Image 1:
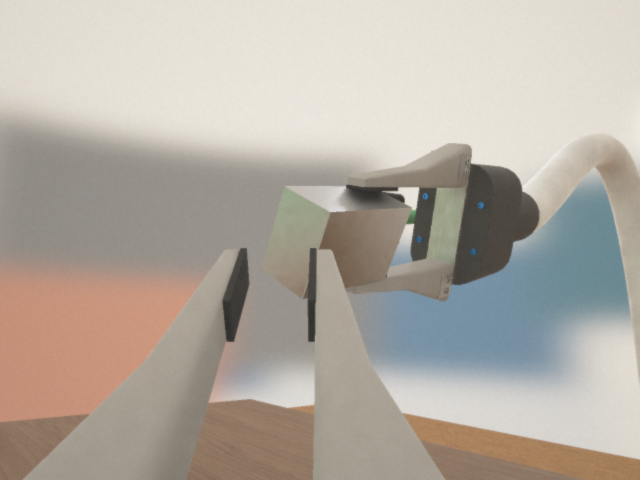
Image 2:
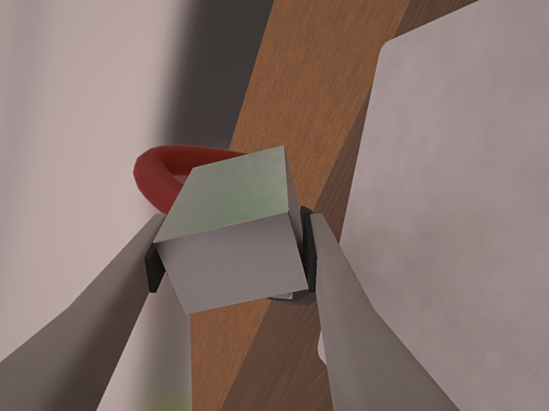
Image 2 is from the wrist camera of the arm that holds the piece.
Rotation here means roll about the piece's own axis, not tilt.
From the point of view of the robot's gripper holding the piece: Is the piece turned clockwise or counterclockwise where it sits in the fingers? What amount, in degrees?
counterclockwise, 14 deg
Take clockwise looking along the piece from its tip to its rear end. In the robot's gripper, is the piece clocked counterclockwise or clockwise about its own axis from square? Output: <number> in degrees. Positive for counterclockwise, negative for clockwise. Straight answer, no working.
-14
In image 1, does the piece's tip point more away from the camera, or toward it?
toward
